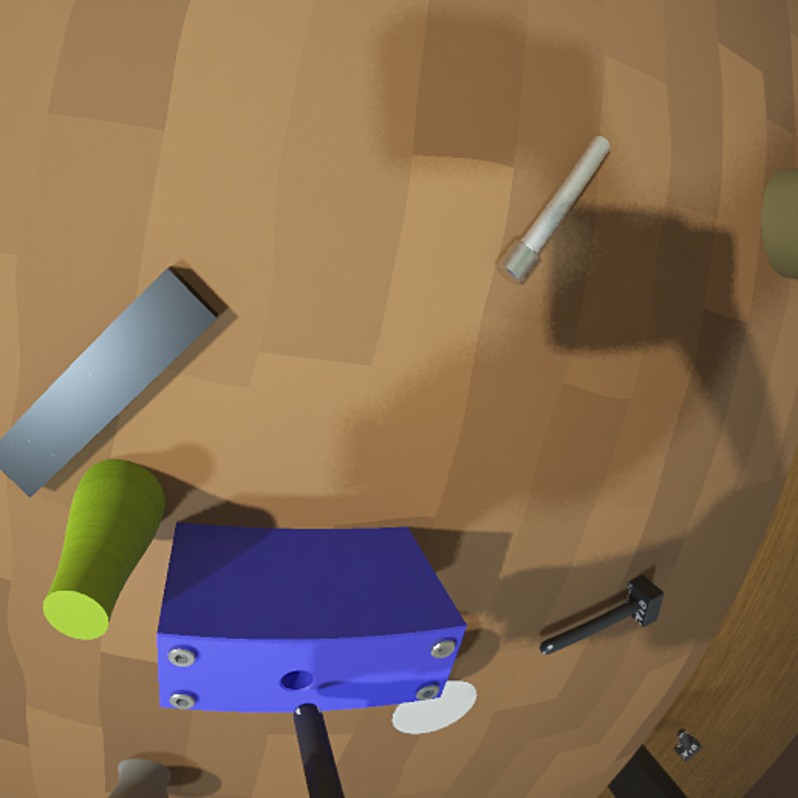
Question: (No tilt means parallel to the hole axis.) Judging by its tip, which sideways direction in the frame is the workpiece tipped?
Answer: Left
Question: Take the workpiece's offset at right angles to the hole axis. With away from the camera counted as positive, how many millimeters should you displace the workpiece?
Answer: -2.4 mm
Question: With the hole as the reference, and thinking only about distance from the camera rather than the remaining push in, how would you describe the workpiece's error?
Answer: Further from the camera than the target
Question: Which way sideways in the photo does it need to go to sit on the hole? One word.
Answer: left
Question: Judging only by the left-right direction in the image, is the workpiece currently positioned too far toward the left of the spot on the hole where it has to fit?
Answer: No
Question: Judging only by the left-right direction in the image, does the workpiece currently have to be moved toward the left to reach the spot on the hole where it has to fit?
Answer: Yes
